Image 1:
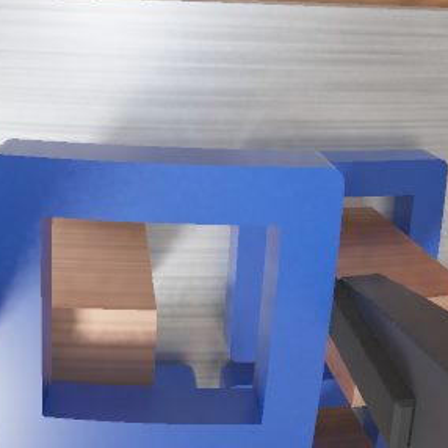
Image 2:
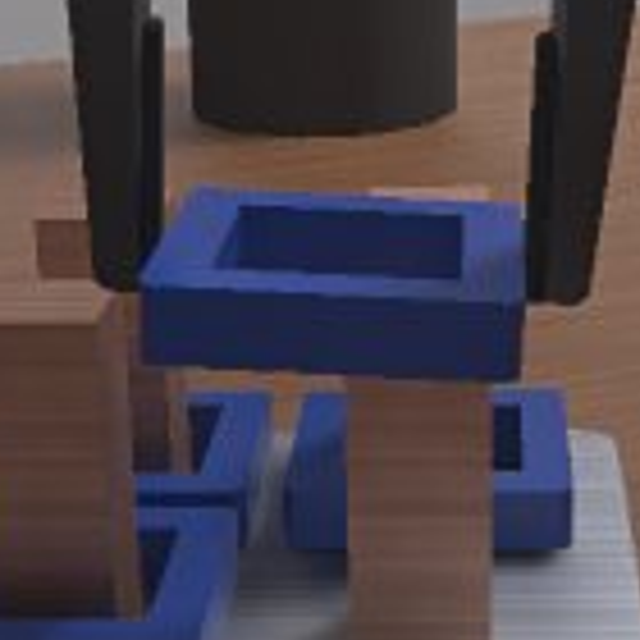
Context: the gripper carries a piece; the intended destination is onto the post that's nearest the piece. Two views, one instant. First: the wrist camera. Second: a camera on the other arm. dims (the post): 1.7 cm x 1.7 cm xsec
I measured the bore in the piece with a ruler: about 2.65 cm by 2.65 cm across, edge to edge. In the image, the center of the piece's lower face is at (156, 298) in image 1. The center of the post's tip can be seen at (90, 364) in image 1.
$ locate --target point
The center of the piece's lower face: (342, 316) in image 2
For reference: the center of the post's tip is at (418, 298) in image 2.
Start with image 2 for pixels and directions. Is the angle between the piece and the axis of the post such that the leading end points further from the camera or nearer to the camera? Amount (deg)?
0 degrees
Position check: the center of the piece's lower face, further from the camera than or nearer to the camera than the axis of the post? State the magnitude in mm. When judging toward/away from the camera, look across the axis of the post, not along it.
nearer, 10.2 mm
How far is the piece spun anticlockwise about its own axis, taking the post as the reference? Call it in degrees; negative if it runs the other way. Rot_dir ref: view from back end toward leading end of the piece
0
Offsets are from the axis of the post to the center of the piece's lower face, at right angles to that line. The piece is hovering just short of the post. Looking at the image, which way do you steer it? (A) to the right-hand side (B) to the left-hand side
A
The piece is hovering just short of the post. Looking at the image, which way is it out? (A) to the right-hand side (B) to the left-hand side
B
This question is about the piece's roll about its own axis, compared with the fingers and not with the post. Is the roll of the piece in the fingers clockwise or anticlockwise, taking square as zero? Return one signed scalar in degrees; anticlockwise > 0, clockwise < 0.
-4
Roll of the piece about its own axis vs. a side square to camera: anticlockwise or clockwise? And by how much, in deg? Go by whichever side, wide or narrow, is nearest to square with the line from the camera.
clockwise, 4 degrees
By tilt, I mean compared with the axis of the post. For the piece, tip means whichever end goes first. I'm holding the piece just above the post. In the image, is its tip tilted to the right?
No
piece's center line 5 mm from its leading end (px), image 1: (156, 315)
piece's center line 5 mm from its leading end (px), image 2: (343, 274)
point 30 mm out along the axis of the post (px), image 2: (415, 46)
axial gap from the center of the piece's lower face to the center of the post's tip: 1.2 mm
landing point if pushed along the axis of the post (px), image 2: (342, 326)
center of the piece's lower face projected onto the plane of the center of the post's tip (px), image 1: (156, 295)
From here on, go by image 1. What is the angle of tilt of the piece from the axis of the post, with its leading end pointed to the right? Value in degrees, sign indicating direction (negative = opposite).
+3
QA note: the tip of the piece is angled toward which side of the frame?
Right
